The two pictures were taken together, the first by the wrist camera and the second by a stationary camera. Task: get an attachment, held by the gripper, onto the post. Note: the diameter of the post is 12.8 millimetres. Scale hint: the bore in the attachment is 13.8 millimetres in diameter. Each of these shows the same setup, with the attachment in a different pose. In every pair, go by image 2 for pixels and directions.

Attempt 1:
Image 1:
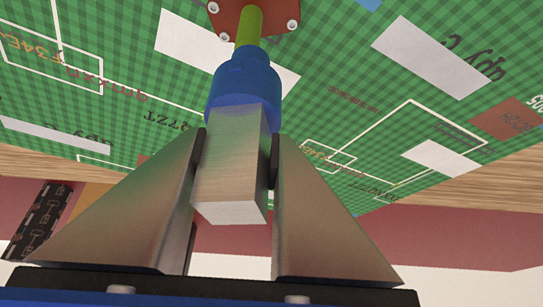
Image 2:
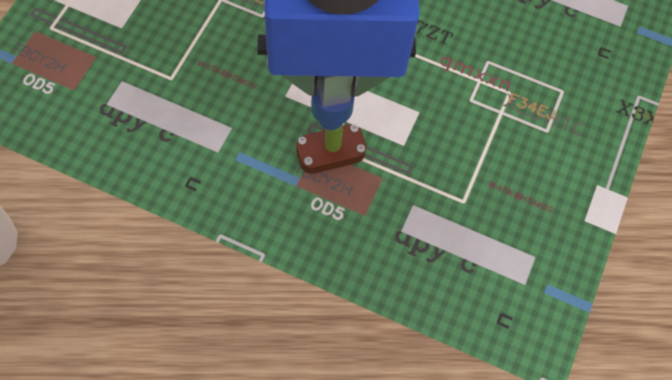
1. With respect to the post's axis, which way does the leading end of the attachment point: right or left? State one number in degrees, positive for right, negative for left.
0.0
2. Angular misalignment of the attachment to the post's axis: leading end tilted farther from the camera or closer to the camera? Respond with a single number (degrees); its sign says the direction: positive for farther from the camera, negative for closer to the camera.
0.0
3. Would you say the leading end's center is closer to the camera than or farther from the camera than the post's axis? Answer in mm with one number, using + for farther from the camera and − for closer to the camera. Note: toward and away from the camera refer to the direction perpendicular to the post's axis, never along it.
-3
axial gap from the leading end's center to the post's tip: 11 mm

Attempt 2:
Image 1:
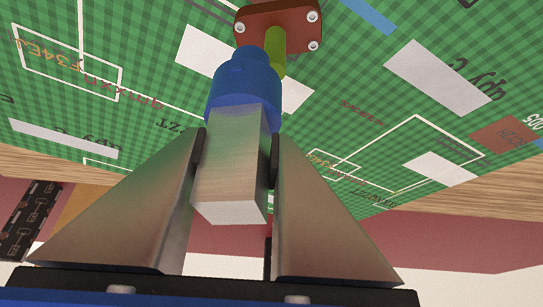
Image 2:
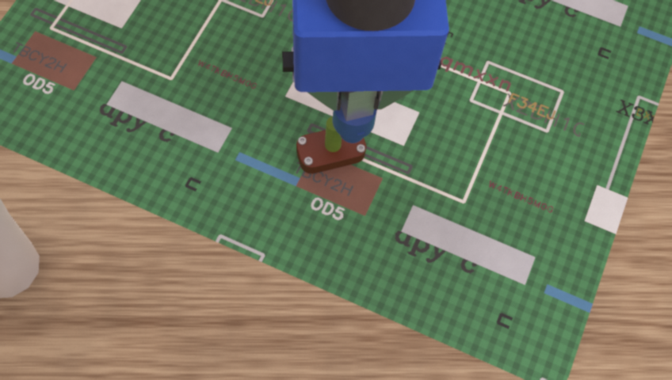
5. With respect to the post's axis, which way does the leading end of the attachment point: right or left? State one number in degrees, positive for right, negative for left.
0.0
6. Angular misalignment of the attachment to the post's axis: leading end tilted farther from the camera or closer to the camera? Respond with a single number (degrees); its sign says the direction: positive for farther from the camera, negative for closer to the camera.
0.0
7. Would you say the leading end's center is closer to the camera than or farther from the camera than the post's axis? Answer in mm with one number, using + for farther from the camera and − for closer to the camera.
-11
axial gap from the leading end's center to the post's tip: 10 mm
